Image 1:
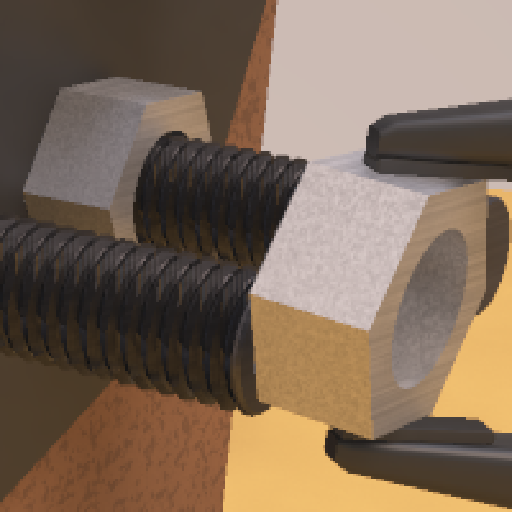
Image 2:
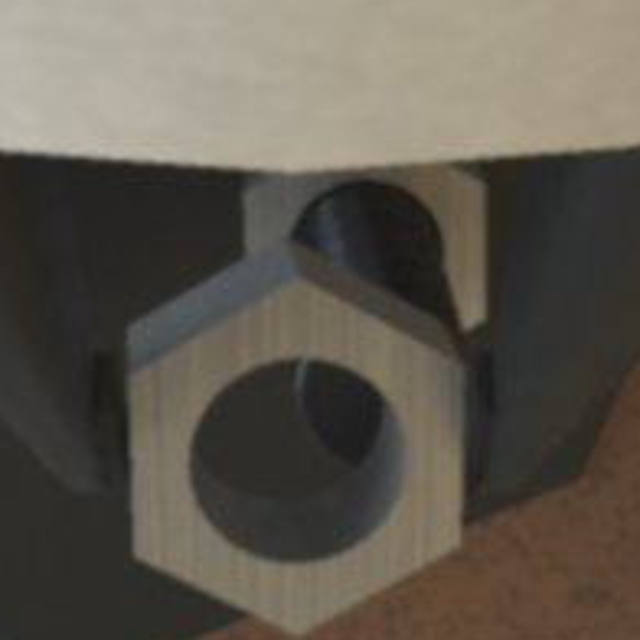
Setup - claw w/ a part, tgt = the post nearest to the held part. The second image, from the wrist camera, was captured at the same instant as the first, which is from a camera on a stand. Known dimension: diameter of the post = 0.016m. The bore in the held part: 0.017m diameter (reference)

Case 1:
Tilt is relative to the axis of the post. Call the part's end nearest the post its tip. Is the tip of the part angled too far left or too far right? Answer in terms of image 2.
Too far left
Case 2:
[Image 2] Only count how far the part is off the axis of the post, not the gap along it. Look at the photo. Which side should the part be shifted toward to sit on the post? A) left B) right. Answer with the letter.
B
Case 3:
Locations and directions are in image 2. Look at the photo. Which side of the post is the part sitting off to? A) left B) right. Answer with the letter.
A
